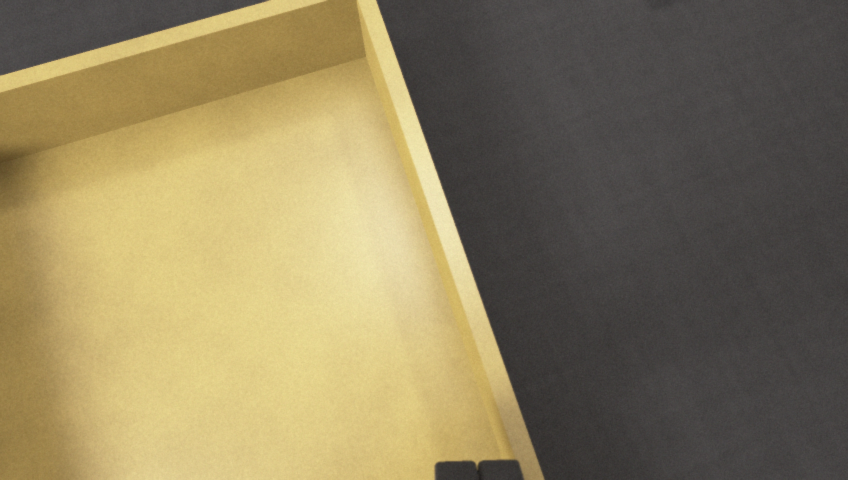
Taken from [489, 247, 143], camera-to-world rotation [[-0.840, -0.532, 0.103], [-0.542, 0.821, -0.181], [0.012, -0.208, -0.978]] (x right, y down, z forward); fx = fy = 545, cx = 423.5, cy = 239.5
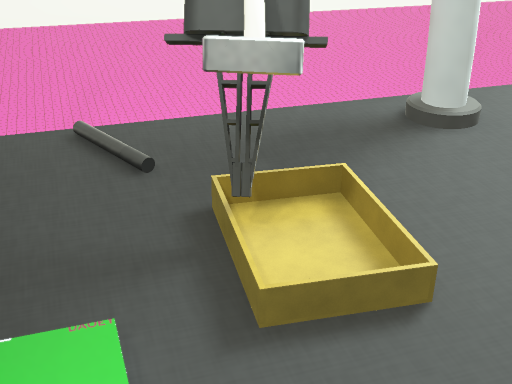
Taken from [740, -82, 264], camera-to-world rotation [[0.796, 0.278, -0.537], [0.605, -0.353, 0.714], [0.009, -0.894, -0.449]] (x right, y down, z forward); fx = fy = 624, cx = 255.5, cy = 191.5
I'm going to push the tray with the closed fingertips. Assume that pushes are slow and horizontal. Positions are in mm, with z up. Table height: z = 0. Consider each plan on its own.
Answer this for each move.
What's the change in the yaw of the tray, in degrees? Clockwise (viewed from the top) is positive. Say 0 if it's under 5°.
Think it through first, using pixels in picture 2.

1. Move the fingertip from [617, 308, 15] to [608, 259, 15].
Center of mass: [308, 238]
Path: [441, 260] to [400, 286]
Looking along the push, its line passes 92 mm left of the center of mass.
Pushing on the left turns it clockwise.
Answer: 16

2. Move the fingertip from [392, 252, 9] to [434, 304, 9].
Center of mass: [308, 238]
Path: [165, 206] to [241, 198]
Looking along the push, its line passes 79 mm left of the center of mass.
Pushing on the left turns it clockwise.
Answer: 14
